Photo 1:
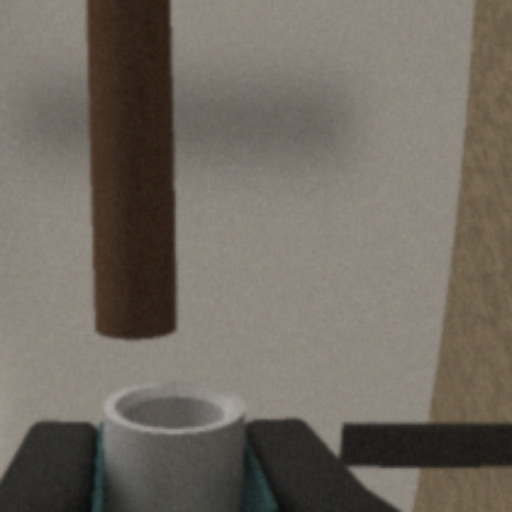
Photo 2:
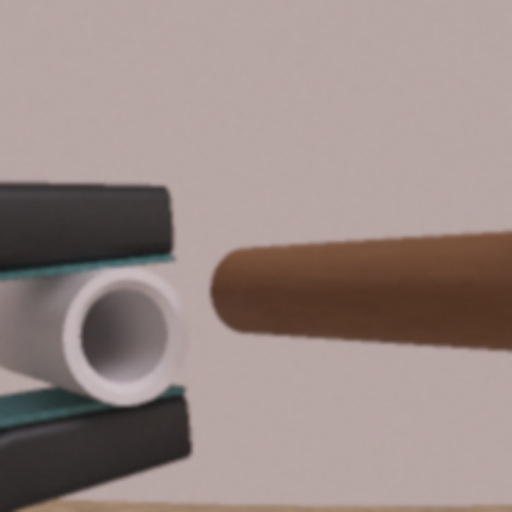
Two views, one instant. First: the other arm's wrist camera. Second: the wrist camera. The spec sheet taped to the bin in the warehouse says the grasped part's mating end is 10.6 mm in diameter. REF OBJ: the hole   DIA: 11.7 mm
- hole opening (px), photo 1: (174, 405)
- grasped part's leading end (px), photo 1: (136, 328)
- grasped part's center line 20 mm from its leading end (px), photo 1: (132, 174)
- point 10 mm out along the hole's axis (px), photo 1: (174, 324)
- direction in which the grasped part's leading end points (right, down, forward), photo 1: [0.02, 1.00, 0.06]
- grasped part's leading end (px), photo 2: (247, 290)
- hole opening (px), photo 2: (128, 336)
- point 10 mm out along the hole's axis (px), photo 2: (163, 341)
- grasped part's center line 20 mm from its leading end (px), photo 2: (347, 290)
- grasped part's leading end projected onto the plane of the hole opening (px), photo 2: (226, 289)
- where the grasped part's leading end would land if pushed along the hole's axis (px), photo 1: (136, 367)
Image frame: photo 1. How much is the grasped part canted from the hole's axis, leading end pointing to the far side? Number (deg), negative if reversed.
-2
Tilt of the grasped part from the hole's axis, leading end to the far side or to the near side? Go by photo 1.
near side
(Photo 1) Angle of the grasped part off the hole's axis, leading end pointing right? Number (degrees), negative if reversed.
1
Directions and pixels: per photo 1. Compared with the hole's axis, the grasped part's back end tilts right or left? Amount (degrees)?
1° left
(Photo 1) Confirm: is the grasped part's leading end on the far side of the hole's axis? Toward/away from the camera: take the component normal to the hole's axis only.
yes
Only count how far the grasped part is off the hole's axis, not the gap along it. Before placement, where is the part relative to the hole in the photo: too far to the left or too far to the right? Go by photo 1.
It's too far to the left.
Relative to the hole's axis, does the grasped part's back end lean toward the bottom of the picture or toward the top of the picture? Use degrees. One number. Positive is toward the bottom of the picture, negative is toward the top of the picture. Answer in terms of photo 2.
-1
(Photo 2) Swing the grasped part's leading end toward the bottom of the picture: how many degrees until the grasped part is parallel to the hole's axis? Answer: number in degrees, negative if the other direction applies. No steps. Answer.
-1
